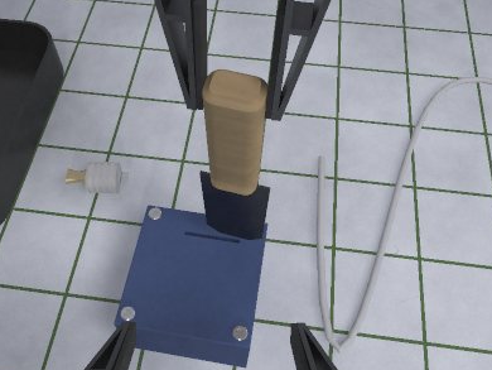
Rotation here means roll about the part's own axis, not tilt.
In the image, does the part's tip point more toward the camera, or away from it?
away
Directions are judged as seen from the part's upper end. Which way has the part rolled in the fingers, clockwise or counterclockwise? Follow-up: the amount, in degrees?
clockwise, 6°
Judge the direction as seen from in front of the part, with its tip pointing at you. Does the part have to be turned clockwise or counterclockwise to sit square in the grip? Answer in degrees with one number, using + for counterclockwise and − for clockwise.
-6
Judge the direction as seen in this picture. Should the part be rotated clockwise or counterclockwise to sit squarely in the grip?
counterclockwise
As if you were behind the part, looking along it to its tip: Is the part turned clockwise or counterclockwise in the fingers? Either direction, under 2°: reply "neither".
clockwise
